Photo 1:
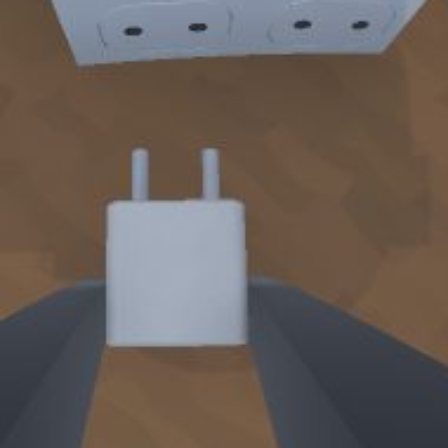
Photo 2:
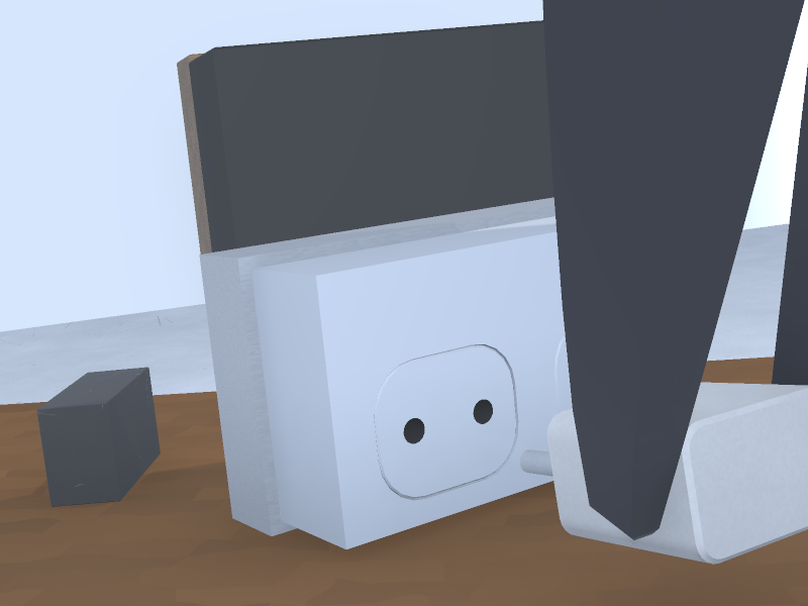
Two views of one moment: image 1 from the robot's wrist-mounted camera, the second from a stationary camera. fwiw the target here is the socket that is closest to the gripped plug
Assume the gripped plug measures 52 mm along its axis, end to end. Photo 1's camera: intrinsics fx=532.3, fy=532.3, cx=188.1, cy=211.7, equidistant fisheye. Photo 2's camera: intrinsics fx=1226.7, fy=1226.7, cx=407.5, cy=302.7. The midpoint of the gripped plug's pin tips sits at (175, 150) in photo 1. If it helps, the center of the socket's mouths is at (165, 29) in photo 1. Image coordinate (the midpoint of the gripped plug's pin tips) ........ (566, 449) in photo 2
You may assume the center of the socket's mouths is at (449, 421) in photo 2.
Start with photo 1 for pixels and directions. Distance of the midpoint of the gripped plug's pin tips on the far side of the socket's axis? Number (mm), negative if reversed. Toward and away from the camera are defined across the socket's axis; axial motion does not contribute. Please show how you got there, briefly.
Photo 1: tip at (175, 150), socket at (165, 29)
Photo 2: tip at (566, 449), socket at (449, 421)
Let g be the gap along the axis, d the offset away from photo 1's camera, and s the offset to the right in photo 1
s ≈ 0.3 mm
In photo 1 it looks 33.0 mm out along the axis: 0.88 g + 0.47 d = 33.0
In photo 2 it looks -0.1 mm across the axis (down is positive): 0.91 d - 0.42 s = -0.1
Solving: g = 37.5 mm, d = 0.0 mm
Answer: 0.0
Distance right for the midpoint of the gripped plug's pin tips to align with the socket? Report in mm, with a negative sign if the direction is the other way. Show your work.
Tip at (175, 150), socket at (165, 29)
Gap along the axis ≈ 37.5 mm
Pushed straight in, it lands at (166, 29)
Its miss has a component of 1.0 px right
Scale that way ≈ 3.4 px/mm
Offset = 1.0 / 3.4 = 0.3 mm
Answer: -0.3
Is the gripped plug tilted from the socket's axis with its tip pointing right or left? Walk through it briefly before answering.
Tip at (175, 150)
50 mm back along its center line: (177, 336)
If it were straight, that would be at (188, 335)
The difference has a component of 11.2 px left
At about 3.88 px/mm, that's 11.2 / 3.88 = 2.9 mm
Its tail end leans asin(2.9 / 50) = 3° that way, so its tip points right
Answer: Right
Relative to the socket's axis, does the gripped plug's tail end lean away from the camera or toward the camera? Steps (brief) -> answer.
If it were straight, the gripped plug would be seen about 75° from end-on
It's seen about 68° from end-on
Its tail end leans 75 - 68 = 7° toward the camera, so its tip points away from the camera
Answer: Toward
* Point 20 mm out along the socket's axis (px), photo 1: (169, 91)
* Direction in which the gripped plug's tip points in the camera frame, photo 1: [-0.02, -0.97, 0.26]
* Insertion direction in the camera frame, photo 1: [-0.07, -0.99, 0.15]
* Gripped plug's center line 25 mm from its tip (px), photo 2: (654, 459)
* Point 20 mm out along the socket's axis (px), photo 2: (507, 435)
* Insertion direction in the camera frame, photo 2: [-0.57, -0.07, 0.82]
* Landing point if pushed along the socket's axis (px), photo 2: (450, 420)
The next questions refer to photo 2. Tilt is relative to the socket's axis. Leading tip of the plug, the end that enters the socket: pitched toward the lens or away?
Away
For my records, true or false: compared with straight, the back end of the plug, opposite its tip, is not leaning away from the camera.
True
